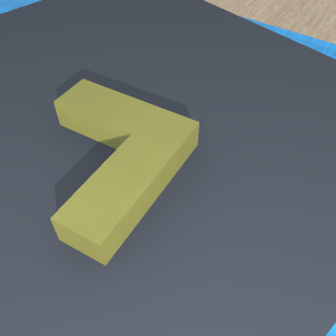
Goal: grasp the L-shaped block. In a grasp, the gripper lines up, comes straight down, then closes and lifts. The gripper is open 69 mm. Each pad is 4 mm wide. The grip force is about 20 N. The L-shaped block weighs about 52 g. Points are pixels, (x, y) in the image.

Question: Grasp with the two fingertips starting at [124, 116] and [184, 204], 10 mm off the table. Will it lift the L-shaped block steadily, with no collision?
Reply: No
